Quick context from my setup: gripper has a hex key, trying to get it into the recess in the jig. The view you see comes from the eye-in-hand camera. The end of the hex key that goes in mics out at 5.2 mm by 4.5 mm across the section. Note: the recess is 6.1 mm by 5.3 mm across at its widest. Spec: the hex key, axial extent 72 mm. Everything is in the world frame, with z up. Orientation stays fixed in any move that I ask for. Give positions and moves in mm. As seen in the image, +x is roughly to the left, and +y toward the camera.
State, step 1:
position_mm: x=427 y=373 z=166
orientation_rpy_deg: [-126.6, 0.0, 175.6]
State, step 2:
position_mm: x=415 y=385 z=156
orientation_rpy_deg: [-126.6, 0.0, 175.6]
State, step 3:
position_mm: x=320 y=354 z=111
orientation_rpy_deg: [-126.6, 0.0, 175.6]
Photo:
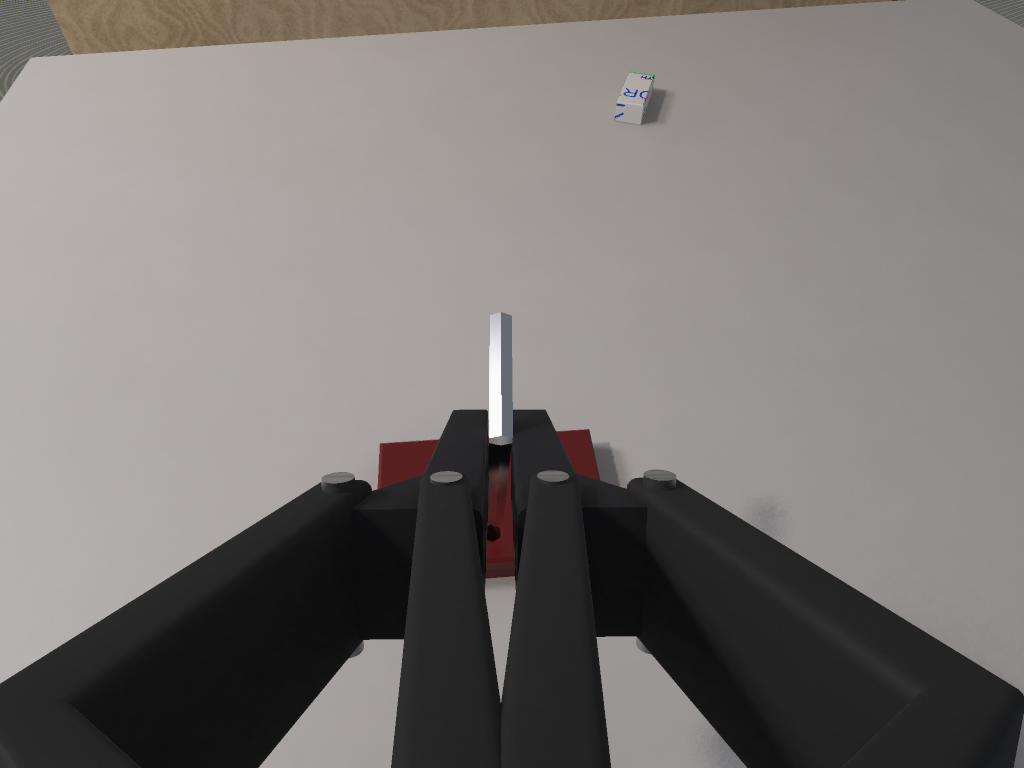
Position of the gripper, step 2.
x=415 y=385 z=156
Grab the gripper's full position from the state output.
x=320 y=354 z=111
